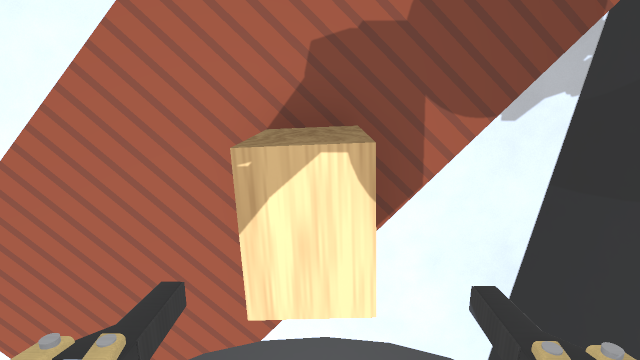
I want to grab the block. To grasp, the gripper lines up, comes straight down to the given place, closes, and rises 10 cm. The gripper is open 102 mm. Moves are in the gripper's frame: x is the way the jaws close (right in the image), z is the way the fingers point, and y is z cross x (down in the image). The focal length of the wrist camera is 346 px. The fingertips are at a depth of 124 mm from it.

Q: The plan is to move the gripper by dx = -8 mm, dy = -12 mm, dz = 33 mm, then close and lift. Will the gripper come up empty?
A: No
